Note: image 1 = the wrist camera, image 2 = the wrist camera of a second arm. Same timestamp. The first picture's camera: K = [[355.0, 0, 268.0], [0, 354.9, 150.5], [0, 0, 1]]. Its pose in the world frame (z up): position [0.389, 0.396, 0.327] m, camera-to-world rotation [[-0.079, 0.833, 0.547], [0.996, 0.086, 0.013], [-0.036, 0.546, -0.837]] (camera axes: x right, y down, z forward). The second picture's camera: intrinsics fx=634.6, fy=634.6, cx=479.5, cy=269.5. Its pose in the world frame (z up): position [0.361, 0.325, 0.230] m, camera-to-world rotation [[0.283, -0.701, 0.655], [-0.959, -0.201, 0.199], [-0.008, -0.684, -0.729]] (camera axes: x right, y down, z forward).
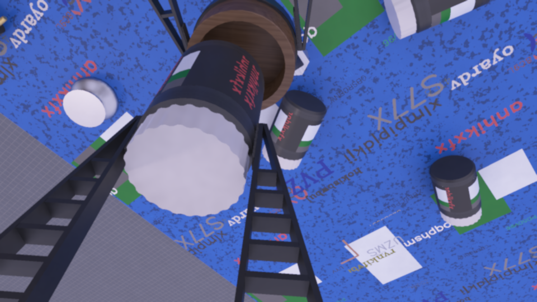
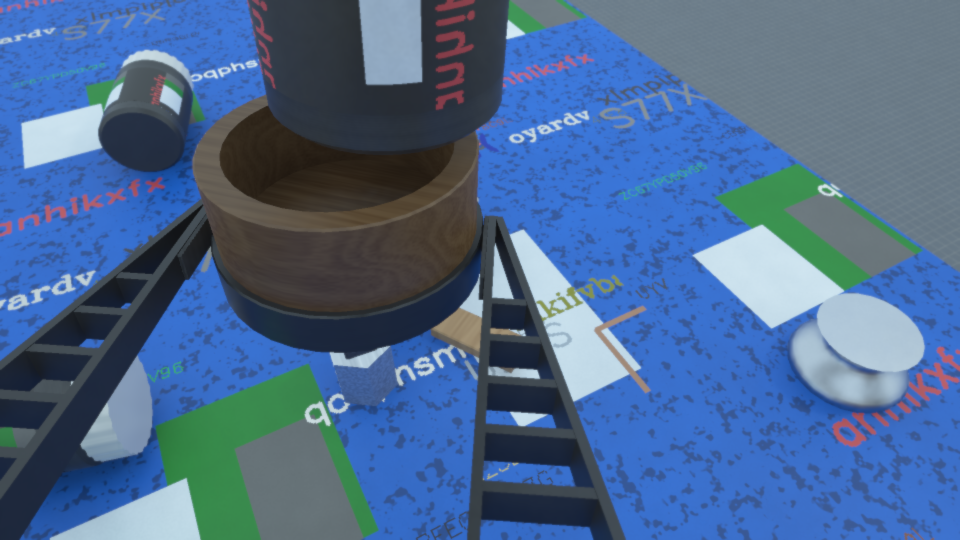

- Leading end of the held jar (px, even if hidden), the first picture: (220, 81)
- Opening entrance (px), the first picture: (240, 66)
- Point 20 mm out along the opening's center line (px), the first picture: (235, 85)
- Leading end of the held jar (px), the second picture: (387, 98)
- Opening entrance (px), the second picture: (339, 142)
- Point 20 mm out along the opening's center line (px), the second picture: (325, 41)
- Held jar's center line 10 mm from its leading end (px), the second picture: (384, 47)
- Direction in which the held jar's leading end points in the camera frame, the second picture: [-0.04, 0.74, 0.67]
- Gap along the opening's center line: 8 mm
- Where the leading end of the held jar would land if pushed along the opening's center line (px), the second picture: (390, 137)
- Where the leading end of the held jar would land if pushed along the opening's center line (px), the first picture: (223, 74)
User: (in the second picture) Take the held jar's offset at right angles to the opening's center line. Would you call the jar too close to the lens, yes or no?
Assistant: No
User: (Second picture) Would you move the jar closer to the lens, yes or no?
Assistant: Yes
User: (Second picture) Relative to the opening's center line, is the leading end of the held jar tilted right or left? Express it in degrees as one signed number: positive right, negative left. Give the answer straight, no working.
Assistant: -1
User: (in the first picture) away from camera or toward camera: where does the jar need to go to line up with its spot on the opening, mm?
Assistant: toward camera, 7 mm
